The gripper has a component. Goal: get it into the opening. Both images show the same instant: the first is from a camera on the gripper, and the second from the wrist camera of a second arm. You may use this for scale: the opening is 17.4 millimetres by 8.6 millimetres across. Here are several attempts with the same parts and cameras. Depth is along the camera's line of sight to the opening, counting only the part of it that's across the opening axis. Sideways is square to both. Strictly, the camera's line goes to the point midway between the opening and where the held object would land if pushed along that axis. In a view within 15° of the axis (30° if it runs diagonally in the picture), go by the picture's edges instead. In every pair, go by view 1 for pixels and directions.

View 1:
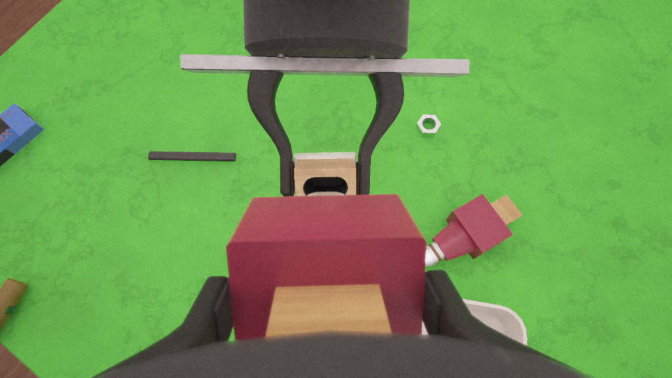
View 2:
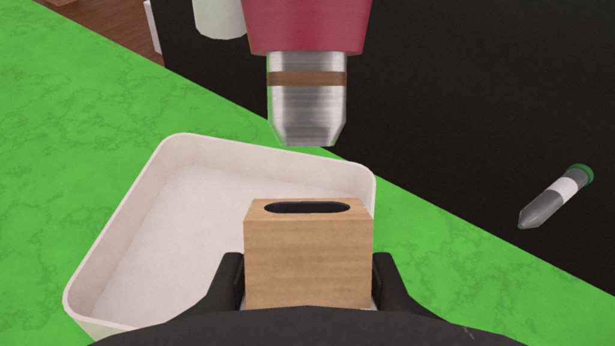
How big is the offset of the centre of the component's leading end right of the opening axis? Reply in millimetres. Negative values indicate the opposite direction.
0.0
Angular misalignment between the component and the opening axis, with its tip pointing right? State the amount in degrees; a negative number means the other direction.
0
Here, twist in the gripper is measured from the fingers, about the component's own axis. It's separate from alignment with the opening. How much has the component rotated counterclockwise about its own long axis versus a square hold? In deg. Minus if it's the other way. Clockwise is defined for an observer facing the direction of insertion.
0
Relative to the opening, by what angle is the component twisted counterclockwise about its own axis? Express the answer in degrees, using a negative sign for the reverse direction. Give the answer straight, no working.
0
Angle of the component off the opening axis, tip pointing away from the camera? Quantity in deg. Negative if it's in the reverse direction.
0
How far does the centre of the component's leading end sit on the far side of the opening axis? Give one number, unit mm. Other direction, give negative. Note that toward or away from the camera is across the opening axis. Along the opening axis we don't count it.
0.0
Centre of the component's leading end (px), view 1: (325, 197)
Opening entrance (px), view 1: (325, 188)
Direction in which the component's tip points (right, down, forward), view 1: [-0.03, -0.28, 0.96]
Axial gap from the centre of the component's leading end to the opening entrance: 13.0 mm

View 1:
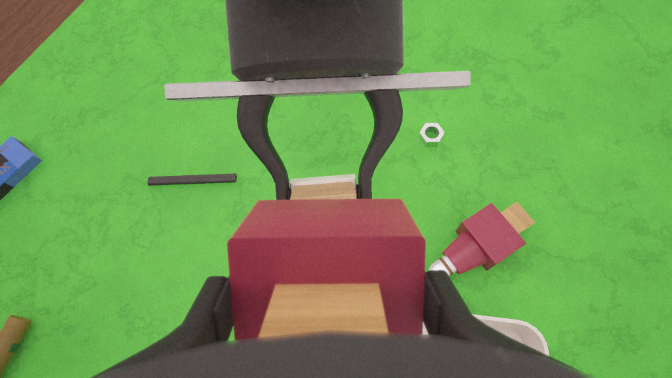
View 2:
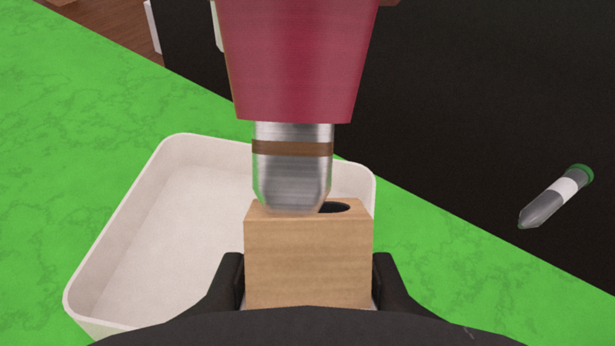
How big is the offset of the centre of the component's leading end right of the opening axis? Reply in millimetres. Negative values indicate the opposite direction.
3.2
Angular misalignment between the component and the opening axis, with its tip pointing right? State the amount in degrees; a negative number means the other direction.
2
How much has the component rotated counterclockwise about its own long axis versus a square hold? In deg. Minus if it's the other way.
0
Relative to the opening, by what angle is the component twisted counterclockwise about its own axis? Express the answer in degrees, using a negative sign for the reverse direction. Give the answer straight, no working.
-3
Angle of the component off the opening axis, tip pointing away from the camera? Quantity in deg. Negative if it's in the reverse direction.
2
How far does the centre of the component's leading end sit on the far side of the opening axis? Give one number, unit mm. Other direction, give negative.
-3.9
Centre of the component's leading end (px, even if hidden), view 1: (332, 206)
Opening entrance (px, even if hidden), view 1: (324, 216)
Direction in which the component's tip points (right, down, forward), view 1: [0.01, -0.23, 0.97]
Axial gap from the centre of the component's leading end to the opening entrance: 0.4 mm

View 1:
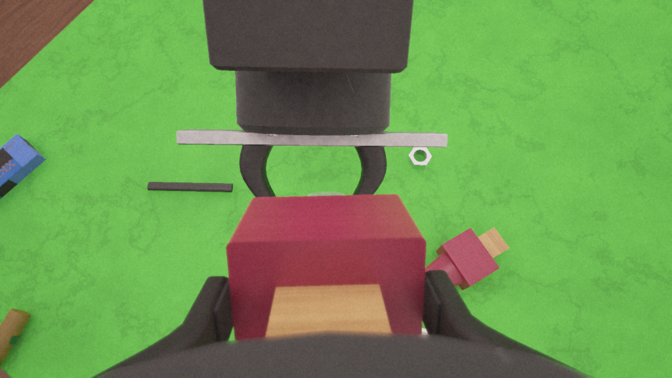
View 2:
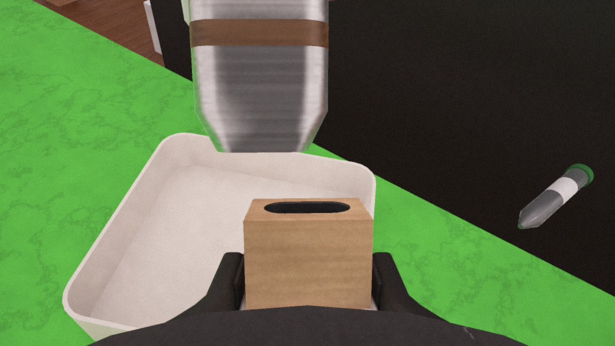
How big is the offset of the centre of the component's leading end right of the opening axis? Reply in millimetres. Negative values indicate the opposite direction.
4.7
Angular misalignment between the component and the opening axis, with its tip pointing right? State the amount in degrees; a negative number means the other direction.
0
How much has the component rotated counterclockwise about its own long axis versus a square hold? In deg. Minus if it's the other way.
0
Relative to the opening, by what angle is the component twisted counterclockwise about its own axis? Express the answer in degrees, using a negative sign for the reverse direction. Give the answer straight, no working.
0
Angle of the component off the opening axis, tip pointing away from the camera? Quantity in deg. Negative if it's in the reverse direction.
0
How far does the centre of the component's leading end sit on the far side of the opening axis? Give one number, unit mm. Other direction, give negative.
-31.1
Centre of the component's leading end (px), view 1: (325, 197)
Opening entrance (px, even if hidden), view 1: (312, 255)
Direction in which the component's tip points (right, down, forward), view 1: [-0.03, -0.28, 0.96]
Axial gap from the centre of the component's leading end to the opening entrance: 15.8 mm

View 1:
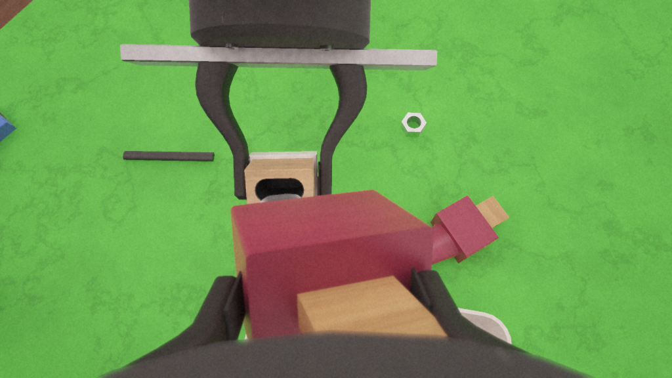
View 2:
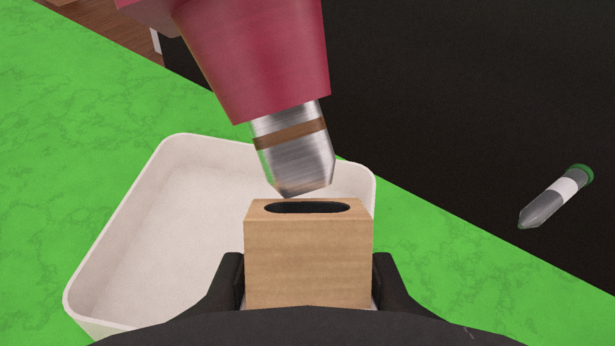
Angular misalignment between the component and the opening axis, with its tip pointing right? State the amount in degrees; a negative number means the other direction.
-16
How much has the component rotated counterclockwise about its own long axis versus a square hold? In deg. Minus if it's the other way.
0
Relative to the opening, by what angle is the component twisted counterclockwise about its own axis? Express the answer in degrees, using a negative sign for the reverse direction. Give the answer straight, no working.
0
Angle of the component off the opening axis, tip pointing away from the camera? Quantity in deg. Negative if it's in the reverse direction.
6
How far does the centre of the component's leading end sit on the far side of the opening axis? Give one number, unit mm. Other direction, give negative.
3.0
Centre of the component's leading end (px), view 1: (278, 200)
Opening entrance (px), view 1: (279, 190)
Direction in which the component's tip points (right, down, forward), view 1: [-0.33, -0.27, 0.91]
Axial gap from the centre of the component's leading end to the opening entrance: 2.9 mm
